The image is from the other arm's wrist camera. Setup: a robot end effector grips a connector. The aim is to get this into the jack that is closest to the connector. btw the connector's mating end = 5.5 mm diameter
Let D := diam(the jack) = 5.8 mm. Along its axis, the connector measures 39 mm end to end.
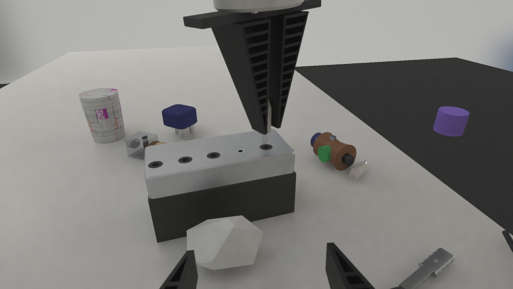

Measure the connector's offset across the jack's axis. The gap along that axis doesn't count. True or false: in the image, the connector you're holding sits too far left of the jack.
True
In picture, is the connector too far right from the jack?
No
